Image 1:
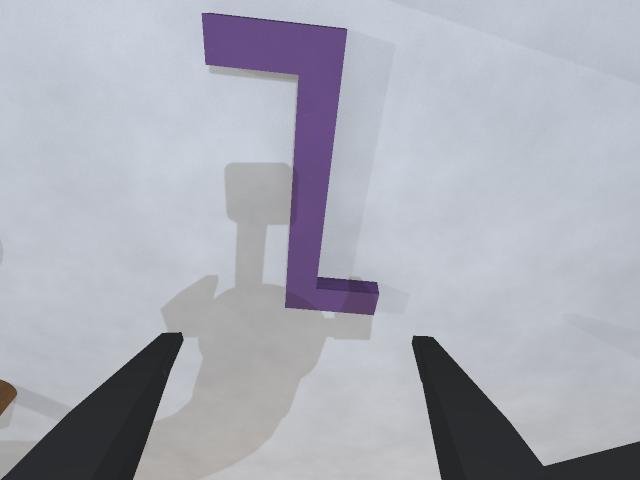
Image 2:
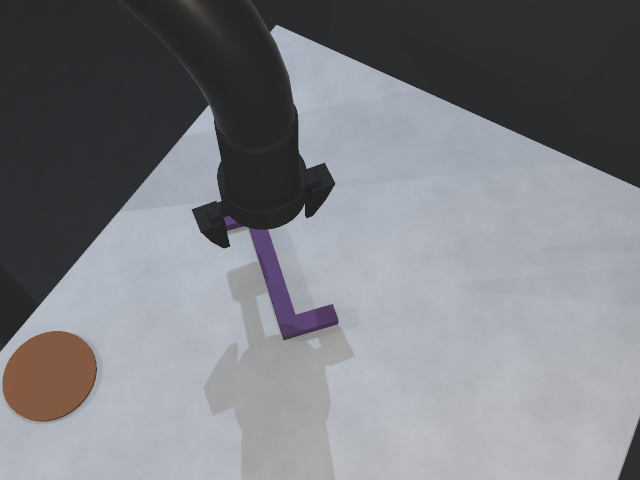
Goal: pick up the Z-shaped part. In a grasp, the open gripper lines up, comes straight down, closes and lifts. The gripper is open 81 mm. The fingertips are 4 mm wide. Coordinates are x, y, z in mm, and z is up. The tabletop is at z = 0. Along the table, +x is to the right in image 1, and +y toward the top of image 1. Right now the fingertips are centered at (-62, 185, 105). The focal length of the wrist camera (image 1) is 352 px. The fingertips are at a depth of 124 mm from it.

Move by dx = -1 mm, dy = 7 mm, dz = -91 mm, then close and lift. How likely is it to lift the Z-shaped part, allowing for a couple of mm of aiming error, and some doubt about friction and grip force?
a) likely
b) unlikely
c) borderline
c

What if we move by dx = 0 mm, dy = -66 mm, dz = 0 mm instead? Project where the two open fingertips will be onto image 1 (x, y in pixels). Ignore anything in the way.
(213, 433) and (391, 437)

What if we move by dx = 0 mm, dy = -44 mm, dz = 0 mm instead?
(205, 405) and (397, 409)
